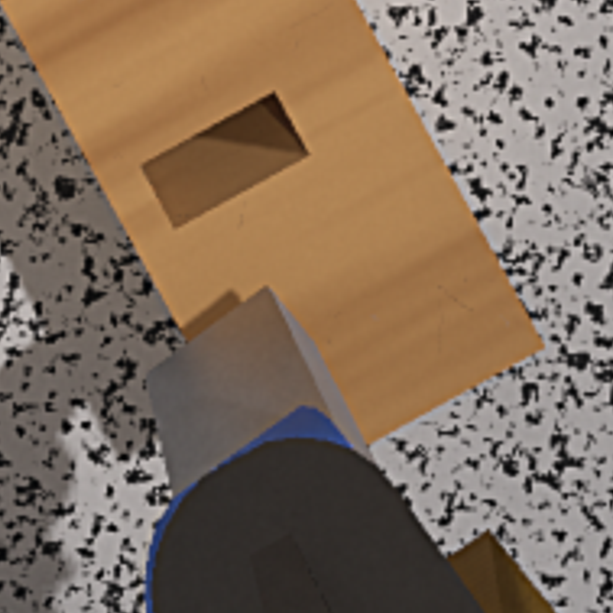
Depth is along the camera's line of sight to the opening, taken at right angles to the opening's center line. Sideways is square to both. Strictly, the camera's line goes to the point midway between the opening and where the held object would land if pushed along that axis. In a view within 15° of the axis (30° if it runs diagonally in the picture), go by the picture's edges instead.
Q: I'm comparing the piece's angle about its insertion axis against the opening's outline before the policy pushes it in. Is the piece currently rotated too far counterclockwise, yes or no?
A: Yes.

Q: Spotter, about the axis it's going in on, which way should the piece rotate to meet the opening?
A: Clockwise

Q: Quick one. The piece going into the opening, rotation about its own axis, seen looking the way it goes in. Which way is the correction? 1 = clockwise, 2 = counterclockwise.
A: 1

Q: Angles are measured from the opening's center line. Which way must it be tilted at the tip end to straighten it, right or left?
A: left

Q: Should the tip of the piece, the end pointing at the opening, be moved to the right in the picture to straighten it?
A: No

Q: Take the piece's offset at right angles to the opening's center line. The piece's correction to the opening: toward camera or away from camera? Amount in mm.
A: Toward camera, 16.1 mm.

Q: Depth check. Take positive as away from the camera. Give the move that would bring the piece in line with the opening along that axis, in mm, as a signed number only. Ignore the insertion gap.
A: -16.1

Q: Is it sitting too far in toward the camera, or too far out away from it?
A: Too far out away from it

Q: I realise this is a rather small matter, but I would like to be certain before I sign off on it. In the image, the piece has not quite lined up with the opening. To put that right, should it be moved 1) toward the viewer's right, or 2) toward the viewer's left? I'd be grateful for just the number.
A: 1

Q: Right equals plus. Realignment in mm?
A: 11.0 mm
